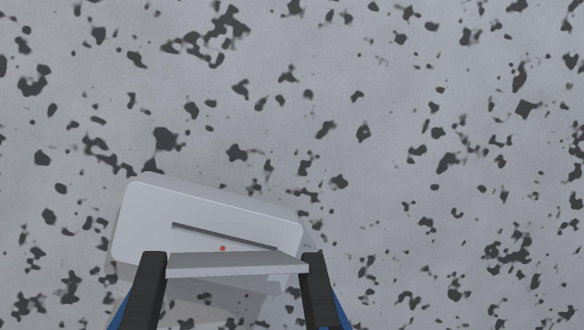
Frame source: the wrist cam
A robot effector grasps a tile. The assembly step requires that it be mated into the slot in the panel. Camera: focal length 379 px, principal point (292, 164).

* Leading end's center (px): (227, 254)
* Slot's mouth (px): (225, 238)
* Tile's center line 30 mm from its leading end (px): (237, 266)
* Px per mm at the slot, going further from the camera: 2.3
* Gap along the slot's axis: 4 mm
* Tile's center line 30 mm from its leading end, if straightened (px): (222, 296)
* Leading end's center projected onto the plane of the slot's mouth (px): (227, 251)
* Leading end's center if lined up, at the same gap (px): (225, 241)
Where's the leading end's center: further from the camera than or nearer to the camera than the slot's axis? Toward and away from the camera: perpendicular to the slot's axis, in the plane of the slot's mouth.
Further
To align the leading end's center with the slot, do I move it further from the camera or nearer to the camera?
Nearer
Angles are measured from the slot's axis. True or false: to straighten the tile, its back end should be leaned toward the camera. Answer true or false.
false
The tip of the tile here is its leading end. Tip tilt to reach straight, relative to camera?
19° toward the camera.
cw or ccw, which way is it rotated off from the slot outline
ccw
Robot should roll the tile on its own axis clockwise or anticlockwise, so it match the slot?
clockwise
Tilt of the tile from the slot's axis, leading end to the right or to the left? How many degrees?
Left, 7°
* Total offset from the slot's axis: 6 mm
